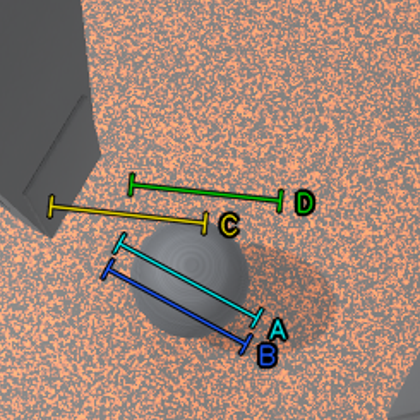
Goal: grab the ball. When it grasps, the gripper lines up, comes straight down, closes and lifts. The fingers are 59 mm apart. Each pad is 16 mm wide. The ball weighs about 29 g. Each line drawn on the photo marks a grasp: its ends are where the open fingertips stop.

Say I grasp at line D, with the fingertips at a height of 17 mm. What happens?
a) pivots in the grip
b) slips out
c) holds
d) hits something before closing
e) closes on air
e
